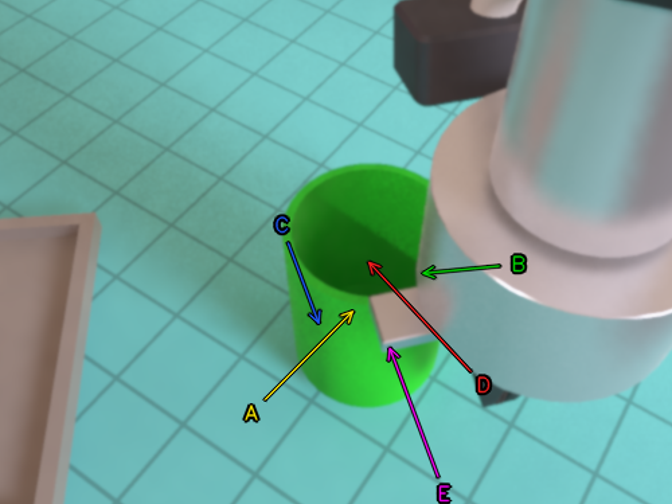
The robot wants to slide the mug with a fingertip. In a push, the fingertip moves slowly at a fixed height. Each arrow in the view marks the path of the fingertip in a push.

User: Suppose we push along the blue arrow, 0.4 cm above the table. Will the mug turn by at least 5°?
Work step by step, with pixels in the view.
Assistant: The push goes from [288, 242] to [318, 322].
In the view, it goes mostly down.
The center of mass is at [380, 291]. Projected to the push's height, it's at [377, 330].
The push's line passes left of the center of mass.
Pushing down, left of the center of mass, turns it counterclockwise.
Answer: Yes
